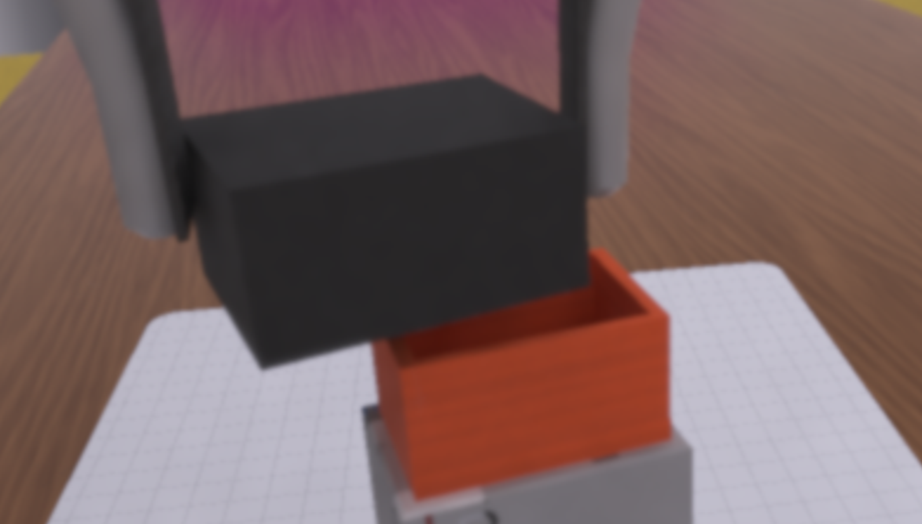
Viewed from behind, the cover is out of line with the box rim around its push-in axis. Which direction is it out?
Counterclockwise

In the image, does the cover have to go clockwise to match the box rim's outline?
Yes.

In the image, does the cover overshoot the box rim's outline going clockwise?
No.

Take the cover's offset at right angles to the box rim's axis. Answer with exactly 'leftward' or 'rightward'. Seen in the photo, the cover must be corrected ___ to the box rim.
rightward

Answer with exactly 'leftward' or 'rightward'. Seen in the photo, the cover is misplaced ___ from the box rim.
leftward

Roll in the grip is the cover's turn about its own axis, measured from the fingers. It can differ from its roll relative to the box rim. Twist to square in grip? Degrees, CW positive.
+16°

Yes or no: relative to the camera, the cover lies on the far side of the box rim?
No

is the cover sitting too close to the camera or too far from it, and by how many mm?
too close to the camera, 2.0 mm

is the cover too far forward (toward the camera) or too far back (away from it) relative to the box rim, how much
too far forward, 2.0 mm
